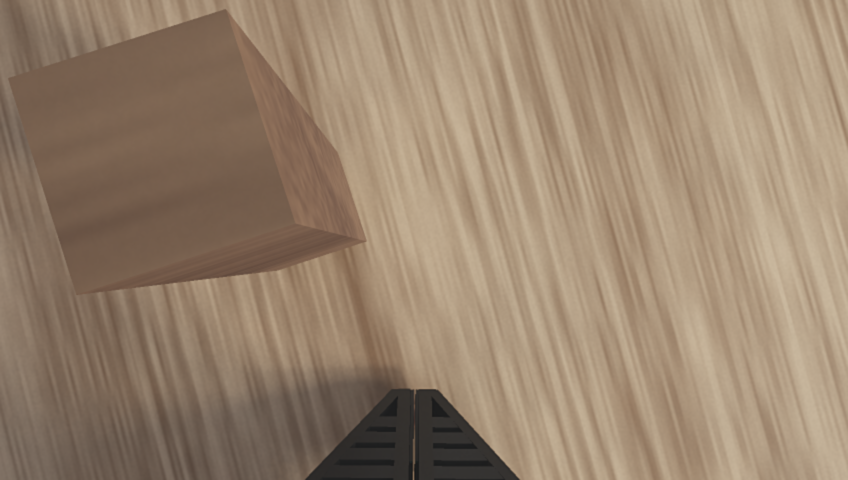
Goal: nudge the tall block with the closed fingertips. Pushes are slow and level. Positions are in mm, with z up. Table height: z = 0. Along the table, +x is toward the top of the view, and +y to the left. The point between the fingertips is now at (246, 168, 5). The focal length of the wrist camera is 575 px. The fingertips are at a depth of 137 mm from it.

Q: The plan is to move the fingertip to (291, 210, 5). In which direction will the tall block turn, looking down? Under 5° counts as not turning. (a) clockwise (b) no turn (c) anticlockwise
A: a

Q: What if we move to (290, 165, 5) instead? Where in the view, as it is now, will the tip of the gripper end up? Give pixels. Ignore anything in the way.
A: (427, 224)
